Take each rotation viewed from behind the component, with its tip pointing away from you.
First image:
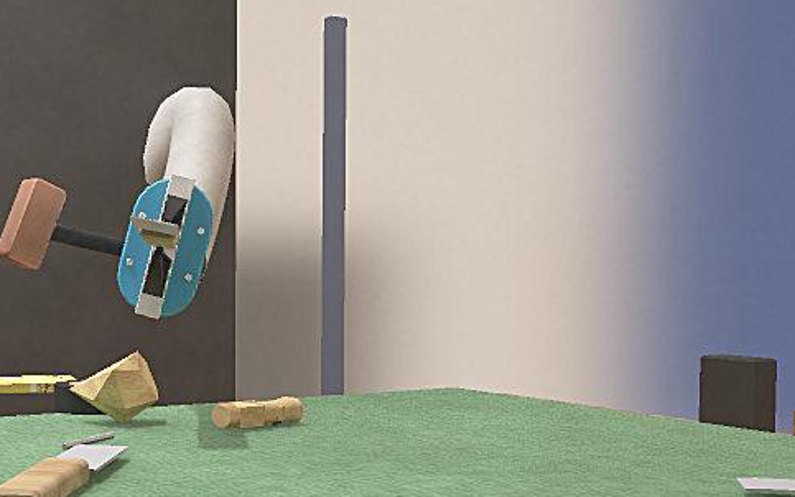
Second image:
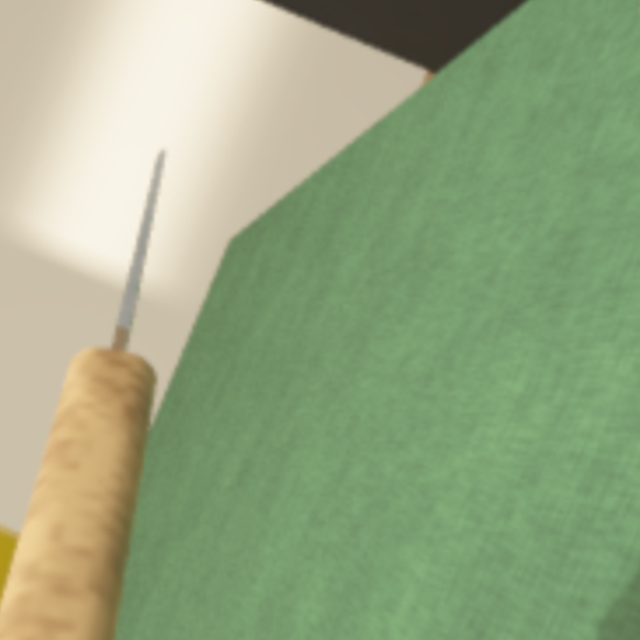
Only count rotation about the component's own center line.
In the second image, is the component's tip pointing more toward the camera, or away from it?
Away

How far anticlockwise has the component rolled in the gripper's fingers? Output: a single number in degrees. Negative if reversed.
-3
